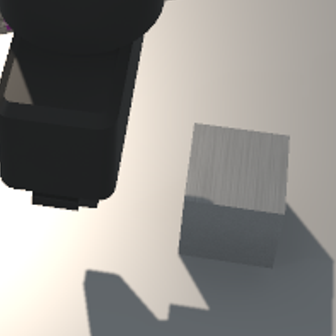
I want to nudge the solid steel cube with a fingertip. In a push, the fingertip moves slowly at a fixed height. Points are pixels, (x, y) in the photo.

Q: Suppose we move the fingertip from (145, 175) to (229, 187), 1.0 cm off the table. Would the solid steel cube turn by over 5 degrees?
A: Yes
